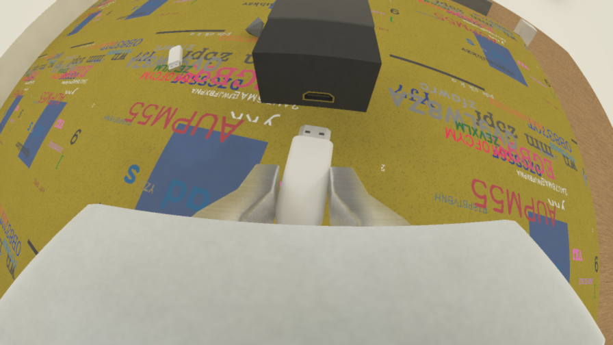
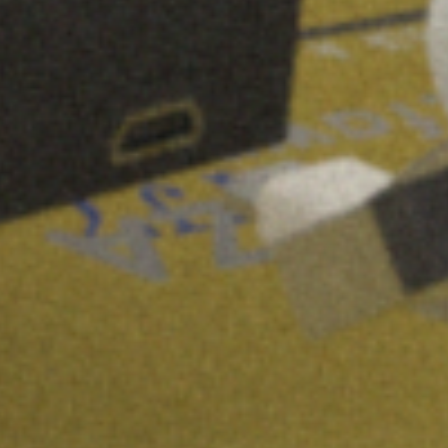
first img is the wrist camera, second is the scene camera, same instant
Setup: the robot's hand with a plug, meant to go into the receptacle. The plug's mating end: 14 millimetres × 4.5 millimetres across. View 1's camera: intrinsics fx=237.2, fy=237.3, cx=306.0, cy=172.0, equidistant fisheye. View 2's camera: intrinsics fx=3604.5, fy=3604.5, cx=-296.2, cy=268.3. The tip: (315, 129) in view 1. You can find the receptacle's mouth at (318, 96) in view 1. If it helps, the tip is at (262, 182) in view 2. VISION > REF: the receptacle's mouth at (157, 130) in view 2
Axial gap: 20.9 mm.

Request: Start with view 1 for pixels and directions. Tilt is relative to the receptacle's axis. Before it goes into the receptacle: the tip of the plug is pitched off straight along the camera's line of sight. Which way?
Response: Away from the lens

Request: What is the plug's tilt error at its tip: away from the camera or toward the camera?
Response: The tip is off by 5.5° away from the camera.

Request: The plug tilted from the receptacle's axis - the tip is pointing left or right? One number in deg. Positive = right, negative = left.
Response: 4.0
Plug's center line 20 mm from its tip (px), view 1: (308, 165)
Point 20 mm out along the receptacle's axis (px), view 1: (315, 127)
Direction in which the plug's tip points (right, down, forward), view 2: [-0.53, -0.30, 0.80]
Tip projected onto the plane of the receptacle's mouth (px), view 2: (157, 129)
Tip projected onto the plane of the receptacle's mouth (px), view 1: (318, 96)
